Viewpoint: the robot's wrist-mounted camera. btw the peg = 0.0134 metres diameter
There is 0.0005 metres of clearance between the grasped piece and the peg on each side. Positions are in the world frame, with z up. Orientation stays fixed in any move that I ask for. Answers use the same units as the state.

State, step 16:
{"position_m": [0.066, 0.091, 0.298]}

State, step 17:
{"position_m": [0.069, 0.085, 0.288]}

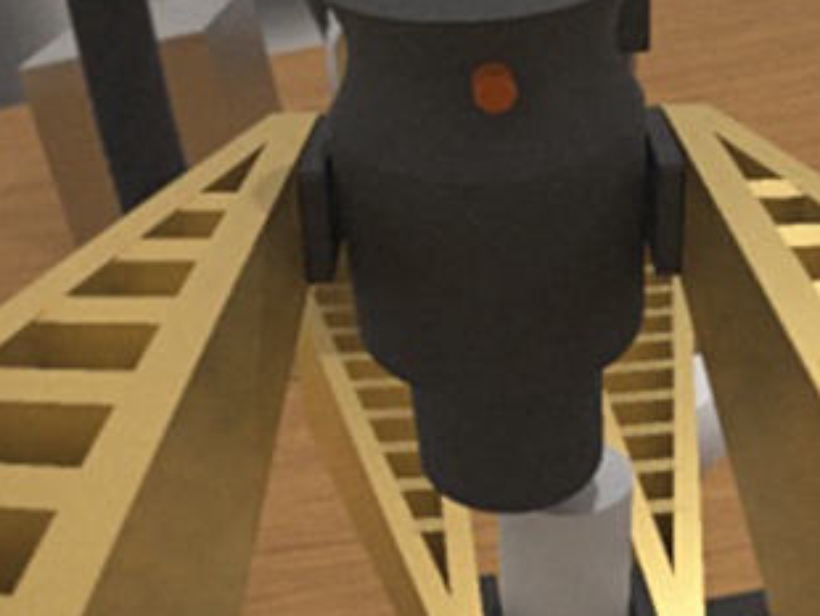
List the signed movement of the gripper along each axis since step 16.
[0.003, -0.006, -0.010]
